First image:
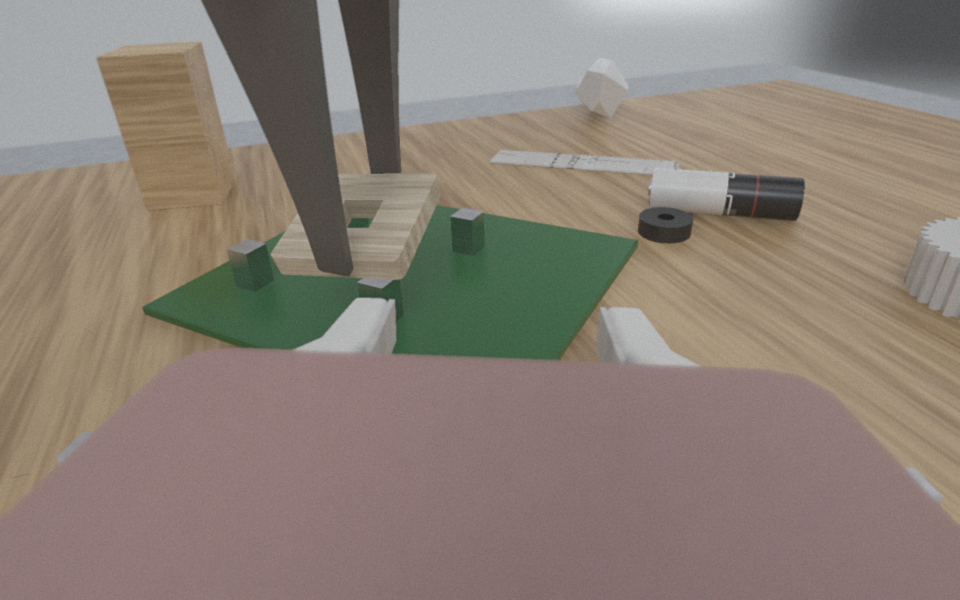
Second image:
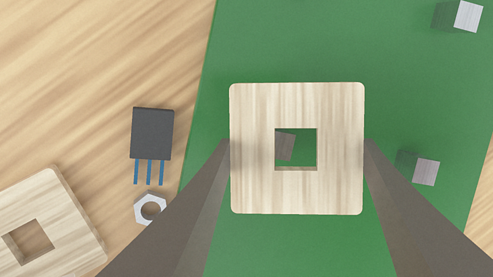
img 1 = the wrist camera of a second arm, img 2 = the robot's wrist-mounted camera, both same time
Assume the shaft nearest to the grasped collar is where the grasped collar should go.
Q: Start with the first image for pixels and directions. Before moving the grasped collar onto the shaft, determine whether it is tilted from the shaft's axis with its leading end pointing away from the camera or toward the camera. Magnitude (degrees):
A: away, 13°
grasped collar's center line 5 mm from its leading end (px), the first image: (359, 220)
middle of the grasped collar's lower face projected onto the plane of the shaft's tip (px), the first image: (370, 276)

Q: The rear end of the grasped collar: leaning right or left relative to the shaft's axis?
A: left

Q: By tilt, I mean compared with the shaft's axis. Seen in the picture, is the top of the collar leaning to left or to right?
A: left
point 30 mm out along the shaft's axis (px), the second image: (305, 164)
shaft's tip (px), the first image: (378, 278)

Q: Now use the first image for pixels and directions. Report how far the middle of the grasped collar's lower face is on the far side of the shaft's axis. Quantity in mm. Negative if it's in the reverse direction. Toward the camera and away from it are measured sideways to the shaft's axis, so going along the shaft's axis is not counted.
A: 2.2
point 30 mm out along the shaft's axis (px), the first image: (367, 199)
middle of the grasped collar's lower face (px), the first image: (363, 231)

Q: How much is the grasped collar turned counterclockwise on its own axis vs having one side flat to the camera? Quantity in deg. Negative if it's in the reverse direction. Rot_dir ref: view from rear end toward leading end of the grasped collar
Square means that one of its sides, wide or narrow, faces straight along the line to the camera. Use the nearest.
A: -35
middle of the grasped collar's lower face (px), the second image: (295, 146)

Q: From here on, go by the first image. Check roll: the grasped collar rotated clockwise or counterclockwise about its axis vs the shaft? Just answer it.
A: counterclockwise

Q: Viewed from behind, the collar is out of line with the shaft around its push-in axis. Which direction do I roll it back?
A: Clockwise
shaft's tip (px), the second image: (280, 145)
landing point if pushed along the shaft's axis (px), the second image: (281, 137)

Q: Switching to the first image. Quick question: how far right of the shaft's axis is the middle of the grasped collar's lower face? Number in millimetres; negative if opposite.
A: -2.8
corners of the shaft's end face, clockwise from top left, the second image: (270, 130), (296, 134), (289, 161), (264, 156)

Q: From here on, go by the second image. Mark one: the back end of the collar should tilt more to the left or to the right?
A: right
